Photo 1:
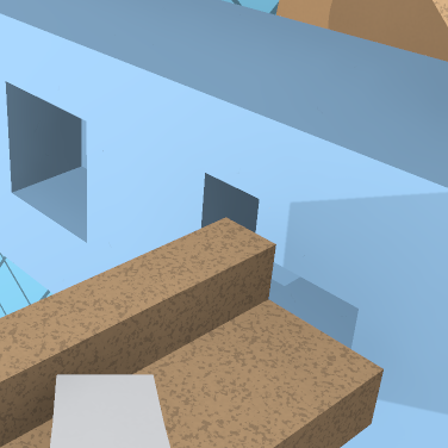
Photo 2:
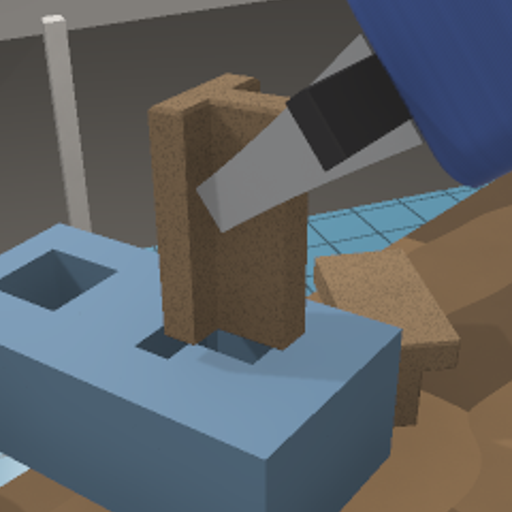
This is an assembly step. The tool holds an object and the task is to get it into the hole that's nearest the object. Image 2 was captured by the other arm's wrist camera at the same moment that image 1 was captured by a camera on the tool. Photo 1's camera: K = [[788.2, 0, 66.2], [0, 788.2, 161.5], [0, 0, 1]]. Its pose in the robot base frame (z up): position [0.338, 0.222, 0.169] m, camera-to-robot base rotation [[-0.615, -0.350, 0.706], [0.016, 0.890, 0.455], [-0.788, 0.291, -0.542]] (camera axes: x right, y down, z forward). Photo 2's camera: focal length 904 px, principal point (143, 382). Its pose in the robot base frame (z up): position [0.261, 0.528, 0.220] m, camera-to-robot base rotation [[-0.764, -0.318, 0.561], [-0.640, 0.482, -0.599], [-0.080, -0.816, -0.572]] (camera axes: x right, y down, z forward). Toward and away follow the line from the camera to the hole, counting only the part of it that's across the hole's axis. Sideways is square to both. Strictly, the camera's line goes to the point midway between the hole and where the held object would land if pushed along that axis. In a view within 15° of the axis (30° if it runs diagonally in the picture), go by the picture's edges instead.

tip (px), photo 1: (294, 339)
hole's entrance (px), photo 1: (269, 291)
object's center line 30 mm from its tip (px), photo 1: (182, 407)
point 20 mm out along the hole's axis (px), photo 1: (202, 330)
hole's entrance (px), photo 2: (216, 336)
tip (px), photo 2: (245, 328)
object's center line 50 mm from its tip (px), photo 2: (242, 183)
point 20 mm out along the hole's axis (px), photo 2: (214, 285)
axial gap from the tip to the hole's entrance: 8 mm
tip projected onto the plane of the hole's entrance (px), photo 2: (245, 348)
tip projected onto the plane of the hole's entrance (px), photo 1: (319, 322)
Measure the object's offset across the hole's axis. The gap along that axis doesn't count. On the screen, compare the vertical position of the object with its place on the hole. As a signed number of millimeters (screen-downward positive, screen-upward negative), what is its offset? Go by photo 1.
+10 mm
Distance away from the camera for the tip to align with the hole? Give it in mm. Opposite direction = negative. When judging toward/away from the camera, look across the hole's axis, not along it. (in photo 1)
7
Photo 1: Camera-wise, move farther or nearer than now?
Farther
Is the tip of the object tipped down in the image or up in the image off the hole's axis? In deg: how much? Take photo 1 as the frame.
down, 1°
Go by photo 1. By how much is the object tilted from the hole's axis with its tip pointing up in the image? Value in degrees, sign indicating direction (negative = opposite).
-1
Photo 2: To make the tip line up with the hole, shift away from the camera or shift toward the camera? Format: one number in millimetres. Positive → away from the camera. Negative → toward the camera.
8
